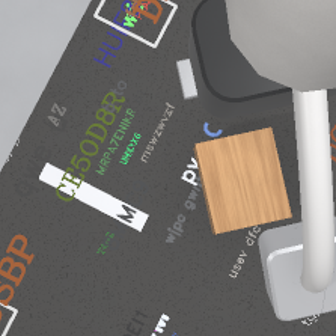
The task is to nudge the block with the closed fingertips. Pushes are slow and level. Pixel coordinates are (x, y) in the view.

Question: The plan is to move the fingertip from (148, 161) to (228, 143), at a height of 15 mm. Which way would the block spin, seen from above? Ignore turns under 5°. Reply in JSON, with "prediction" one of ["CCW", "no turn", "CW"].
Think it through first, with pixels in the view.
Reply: In the view, it goes mostly right.
The center of mass is at (241, 181).
The push's line passes above the center of mass.
Pushing right, above the center of mass, turns it clockwise.
Answer: {"prediction": "CW"}
